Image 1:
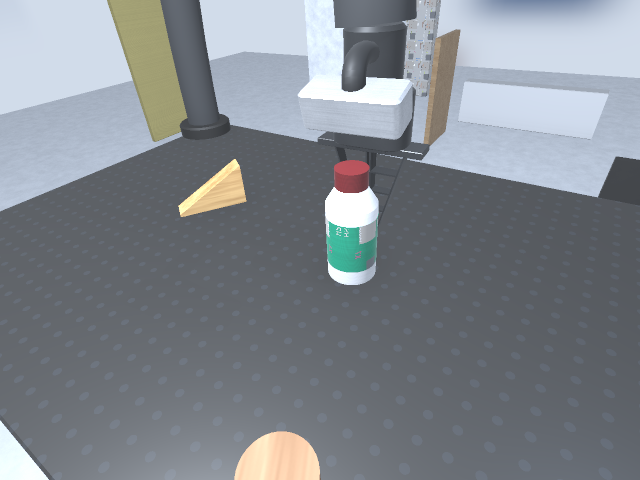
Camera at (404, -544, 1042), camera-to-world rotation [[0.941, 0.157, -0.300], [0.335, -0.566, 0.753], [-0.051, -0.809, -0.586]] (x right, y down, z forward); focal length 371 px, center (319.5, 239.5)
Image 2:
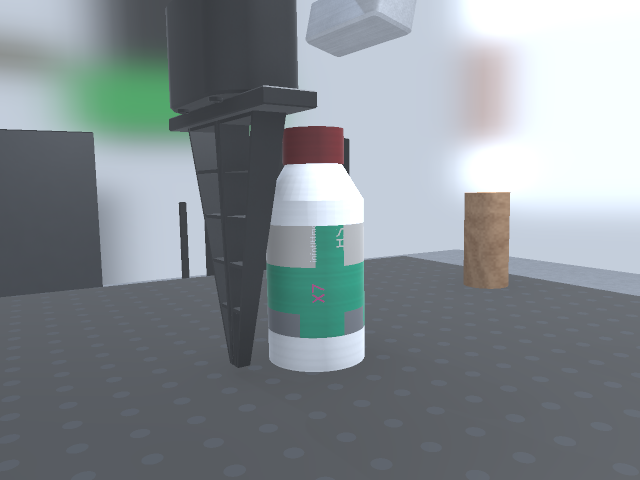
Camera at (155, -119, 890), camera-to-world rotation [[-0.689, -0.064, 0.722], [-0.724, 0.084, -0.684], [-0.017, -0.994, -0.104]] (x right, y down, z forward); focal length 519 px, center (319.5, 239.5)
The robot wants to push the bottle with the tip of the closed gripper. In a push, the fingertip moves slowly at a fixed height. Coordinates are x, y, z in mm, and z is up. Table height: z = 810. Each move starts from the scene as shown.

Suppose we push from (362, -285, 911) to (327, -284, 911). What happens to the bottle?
It starts to tip over.

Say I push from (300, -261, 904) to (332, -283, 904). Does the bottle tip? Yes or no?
Yes
